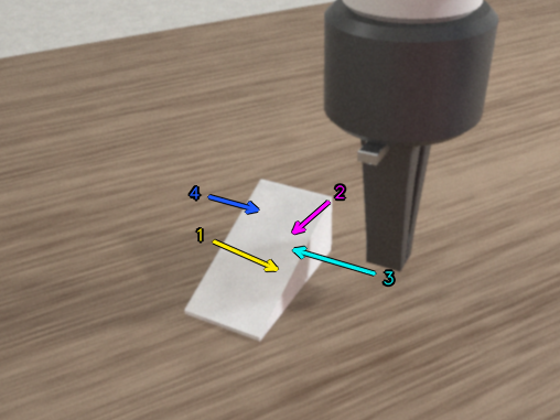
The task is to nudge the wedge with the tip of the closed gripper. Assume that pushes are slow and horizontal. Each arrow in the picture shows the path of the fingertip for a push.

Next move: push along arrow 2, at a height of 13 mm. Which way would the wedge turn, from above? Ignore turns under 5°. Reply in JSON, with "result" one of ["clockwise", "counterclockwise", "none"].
{"result": "none"}
